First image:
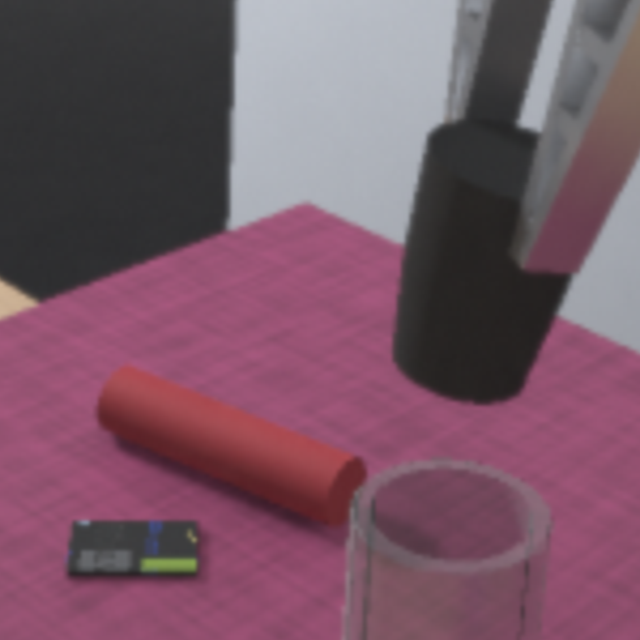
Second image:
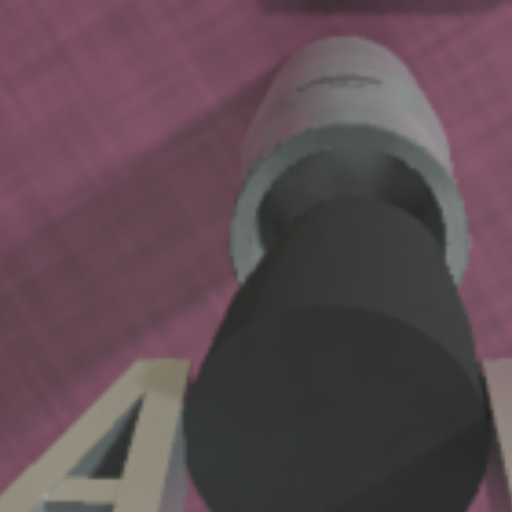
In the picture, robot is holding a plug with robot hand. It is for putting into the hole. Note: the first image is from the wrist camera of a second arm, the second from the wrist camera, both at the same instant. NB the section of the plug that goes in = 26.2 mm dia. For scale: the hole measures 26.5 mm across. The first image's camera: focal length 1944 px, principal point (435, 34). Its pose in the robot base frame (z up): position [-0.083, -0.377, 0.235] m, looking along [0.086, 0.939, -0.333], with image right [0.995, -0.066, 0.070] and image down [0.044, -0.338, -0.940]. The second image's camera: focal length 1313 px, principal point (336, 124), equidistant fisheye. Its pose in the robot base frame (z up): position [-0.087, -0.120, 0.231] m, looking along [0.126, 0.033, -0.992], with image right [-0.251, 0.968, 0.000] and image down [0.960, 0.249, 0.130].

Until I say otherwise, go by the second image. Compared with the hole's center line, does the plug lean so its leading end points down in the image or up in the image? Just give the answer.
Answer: up
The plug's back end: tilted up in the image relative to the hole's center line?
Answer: no
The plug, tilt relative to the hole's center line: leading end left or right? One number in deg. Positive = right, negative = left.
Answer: 4
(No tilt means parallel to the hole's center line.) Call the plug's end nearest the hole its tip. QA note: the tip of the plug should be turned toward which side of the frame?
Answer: Left
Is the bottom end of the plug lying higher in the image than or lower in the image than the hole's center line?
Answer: higher
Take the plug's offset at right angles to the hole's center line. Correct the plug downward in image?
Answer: Yes
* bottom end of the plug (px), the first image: (458, 365)
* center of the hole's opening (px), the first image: (451, 512)
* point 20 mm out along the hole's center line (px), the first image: (461, 404)
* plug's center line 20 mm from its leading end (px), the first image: (489, 254)
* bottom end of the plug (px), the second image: (355, 286)
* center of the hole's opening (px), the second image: (349, 242)
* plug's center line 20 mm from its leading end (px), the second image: (345, 364)
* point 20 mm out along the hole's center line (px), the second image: (350, 278)
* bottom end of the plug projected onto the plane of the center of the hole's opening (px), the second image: (353, 236)
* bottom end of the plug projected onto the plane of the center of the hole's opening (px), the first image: (446, 511)
